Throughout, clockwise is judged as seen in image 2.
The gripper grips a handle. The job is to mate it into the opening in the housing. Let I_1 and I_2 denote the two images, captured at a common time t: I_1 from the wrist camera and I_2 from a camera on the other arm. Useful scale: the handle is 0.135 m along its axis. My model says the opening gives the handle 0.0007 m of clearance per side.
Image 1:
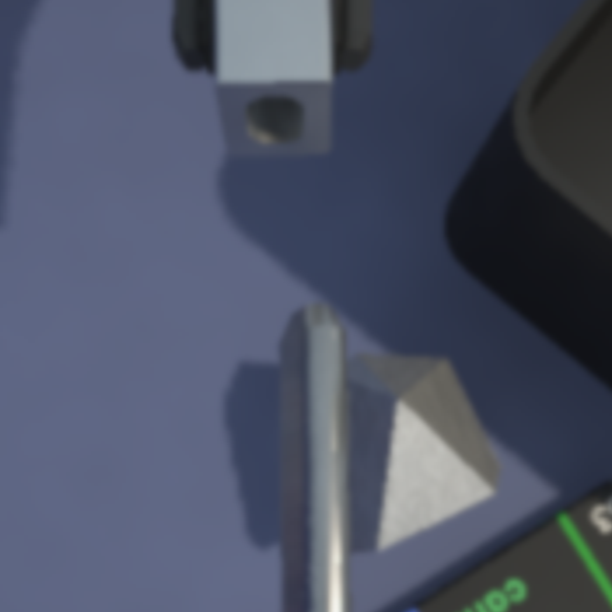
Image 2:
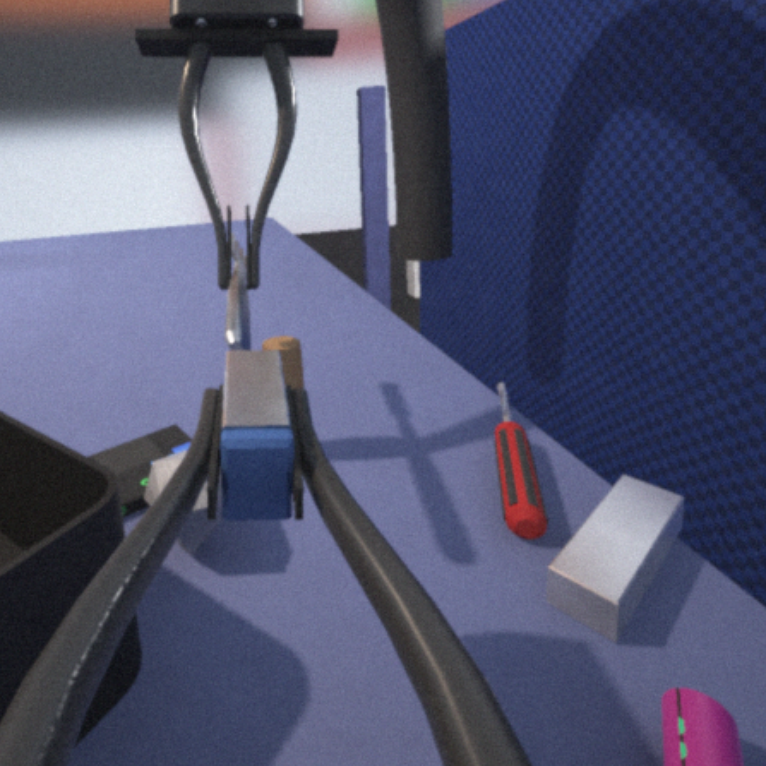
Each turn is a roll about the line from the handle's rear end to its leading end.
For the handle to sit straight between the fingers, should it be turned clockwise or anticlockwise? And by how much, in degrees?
28° clockwise
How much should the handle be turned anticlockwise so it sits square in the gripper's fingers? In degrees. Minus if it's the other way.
-28
